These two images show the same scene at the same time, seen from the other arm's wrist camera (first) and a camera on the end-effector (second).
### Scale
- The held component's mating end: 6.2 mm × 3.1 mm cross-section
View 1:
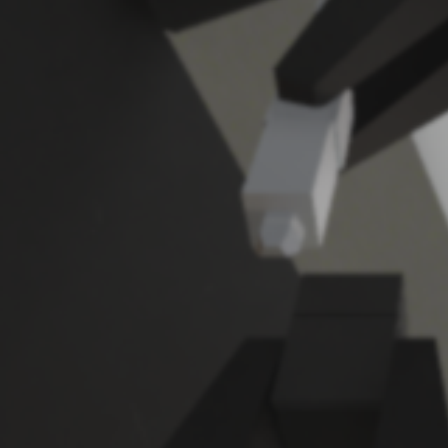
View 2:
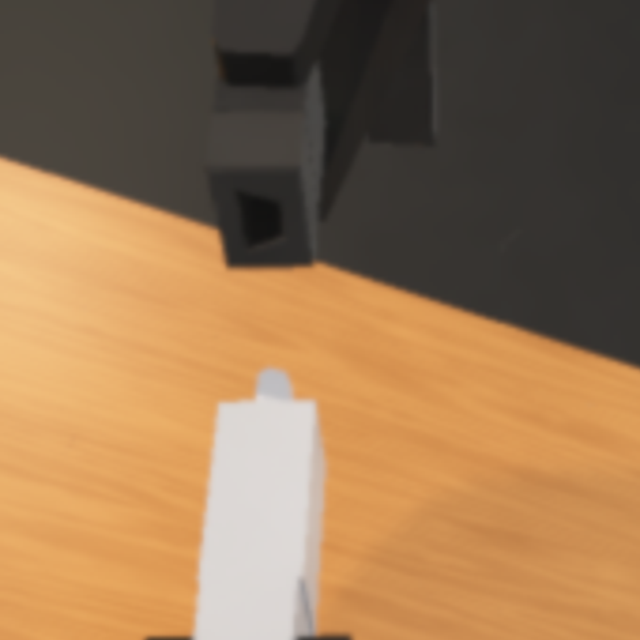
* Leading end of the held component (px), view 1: (272, 251)
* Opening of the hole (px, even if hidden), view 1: (356, 298)
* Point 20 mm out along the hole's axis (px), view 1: (371, 211)
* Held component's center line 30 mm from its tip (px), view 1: (305, 139)
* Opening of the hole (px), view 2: (261, 221)
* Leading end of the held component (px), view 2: (278, 379)
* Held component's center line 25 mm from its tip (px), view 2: (261, 581)
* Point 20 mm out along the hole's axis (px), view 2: (245, 373)
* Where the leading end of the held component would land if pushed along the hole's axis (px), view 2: (284, 314)
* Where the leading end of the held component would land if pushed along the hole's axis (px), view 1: (260, 294)
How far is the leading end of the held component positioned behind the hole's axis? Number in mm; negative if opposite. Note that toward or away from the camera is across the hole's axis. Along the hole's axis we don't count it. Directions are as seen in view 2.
12.0
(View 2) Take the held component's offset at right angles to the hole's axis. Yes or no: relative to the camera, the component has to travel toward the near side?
Yes
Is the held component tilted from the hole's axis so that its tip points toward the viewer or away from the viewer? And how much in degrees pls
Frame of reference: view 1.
0.0°
